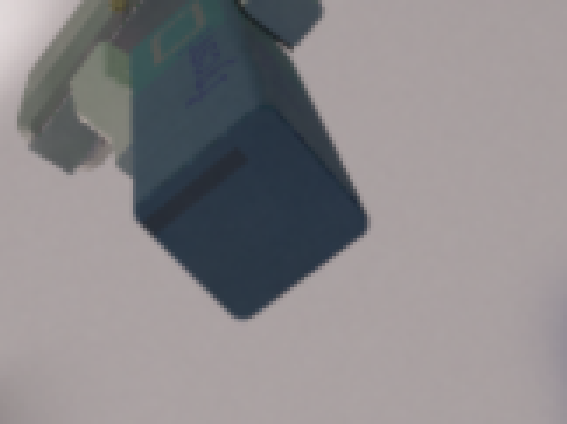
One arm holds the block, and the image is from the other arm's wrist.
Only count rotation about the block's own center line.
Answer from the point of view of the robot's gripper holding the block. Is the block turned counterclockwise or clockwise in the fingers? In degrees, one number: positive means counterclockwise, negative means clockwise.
11

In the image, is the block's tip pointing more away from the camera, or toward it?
toward

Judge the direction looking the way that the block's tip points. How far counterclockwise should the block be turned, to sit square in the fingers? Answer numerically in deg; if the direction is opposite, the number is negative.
-11

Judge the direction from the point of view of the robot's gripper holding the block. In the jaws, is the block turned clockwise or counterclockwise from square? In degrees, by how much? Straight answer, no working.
counterclockwise, 11 degrees
